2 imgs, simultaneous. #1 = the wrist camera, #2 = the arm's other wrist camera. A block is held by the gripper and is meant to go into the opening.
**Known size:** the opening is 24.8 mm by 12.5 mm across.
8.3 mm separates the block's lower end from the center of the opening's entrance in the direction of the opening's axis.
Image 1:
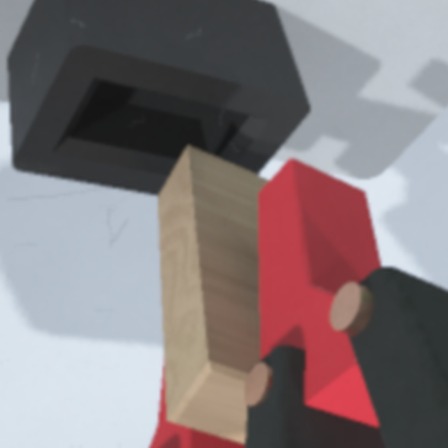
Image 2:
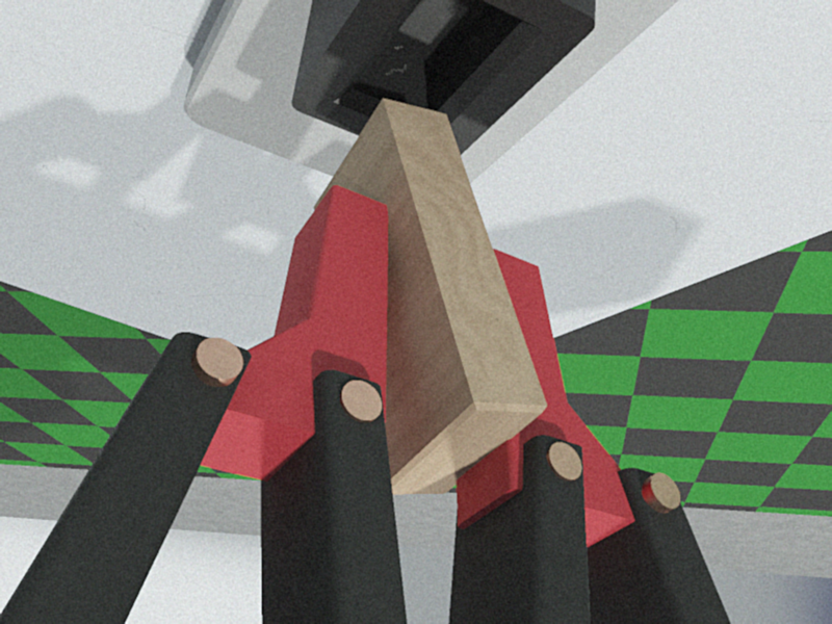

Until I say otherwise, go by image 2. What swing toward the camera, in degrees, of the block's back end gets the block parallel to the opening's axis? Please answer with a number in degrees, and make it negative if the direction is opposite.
-8

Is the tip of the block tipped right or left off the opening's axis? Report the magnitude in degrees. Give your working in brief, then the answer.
Tip at [376, 159]
30 mm back along its center line: [426, 336]
If it were straight, that would be at [348, 352]
The difference has a component of 75.0 px right
At about 7.93 px/mm, that's 75.0 / 7.93 = 9.5 mm
Its back end leans asin(9.5 / 30) = 18° that way, so its tip points left
=> Left, 18°

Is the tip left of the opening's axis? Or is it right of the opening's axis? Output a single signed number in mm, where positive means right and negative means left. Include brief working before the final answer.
Tip at [376, 159], opening at [431, 68]
Gap along the axis ≈ 8.3 mm
Pushed straight in, it lands at [383, 112]
Its miss has a component of 41.4 px left
Scale that way ≈ 7.11 px/mm
Offset = 41.4 / 7.11 = 5.8 mm
=> -5.8

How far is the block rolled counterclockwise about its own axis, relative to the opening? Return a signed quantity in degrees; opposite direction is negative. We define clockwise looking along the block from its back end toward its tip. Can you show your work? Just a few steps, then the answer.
Across its tip, its midline runs from [349, 153] to [402, 164]
Matched to the opening, that would run from [348, 154] to [403, 164]
So it's rolled about 2° clockwise
=> -2

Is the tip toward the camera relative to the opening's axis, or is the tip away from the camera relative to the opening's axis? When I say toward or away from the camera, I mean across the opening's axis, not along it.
Away

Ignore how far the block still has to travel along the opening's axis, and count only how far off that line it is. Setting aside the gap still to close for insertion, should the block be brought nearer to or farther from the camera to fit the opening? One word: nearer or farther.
nearer
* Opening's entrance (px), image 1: [161, 135]
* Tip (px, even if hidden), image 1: [238, 196]
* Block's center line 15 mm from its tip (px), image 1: [248, 255]
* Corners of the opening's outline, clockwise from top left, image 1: [102, 89], [252, 125], [213, 176], [69, 147]
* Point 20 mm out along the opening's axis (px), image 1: [182, 243]
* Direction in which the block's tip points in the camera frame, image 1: [-0.11, -0.64, 0.76]
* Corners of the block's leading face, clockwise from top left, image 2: [383, 99], [439, 113], [370, 210], [318, 201]
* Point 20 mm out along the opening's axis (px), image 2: [416, 192]
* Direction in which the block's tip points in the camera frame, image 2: [-0.23, -0.83, 0.52]
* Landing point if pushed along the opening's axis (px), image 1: [228, 155]
